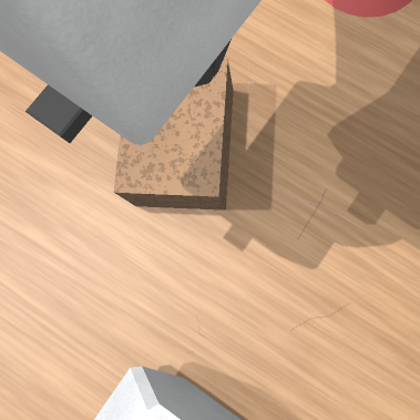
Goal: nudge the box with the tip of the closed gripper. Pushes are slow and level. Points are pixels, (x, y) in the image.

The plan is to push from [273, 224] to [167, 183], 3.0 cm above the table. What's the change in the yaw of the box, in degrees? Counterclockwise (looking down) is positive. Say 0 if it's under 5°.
-25
